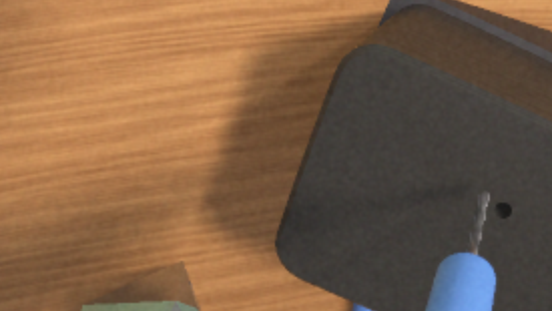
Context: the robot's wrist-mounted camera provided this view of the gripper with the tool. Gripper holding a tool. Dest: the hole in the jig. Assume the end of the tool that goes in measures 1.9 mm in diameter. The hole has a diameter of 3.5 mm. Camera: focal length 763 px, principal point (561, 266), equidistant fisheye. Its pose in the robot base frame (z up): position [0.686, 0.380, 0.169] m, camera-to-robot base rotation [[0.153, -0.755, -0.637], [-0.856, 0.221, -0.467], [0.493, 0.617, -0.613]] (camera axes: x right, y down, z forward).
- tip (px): (485, 190)
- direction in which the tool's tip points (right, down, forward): [0.00, -0.48, 0.88]
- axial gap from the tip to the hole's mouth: 2.4 mm
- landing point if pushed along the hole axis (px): (486, 185)
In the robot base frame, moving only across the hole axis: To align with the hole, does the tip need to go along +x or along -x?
-x
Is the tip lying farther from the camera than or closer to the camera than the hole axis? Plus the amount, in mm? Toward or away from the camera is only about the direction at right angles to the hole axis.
4.5 mm closer
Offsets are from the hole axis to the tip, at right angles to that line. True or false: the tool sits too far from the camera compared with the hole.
False
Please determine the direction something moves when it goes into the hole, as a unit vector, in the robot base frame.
[-0.20, -0.51, -0.83]
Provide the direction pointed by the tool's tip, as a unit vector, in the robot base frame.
[-0.20, -0.51, -0.83]
